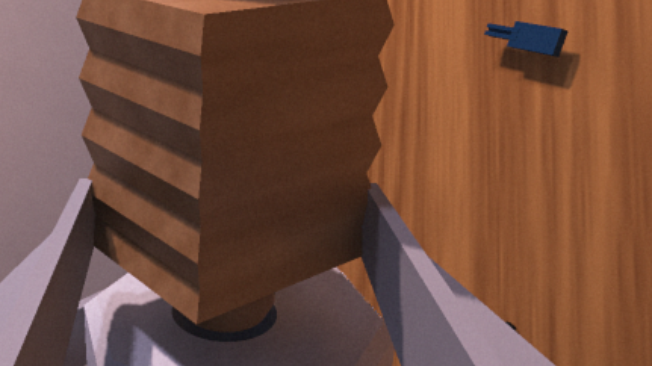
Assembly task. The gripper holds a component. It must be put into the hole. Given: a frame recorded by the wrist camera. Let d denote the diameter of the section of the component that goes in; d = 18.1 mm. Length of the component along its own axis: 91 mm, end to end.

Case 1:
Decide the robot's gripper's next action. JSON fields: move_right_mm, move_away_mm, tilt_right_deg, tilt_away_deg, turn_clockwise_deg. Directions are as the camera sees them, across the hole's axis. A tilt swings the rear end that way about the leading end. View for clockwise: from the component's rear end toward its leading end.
{"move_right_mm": 0.0, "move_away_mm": 0.0, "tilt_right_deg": 0, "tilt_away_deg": 0, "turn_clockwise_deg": 0}
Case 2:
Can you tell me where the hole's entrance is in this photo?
(224, 311)
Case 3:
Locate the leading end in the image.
(224, 308)
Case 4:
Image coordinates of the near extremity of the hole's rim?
(223, 341)
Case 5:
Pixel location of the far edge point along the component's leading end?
(224, 286)
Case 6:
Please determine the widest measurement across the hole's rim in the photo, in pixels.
105 px
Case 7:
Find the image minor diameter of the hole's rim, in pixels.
57 px
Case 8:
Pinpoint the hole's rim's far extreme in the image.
(225, 284)
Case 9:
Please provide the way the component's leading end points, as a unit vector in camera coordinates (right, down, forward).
[-0.01, 0.94, 0.35]
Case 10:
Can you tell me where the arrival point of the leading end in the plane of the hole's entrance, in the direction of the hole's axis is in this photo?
(224, 311)
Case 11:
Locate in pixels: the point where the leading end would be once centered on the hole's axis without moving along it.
(224, 308)
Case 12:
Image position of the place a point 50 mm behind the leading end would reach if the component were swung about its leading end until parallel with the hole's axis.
(232, 37)
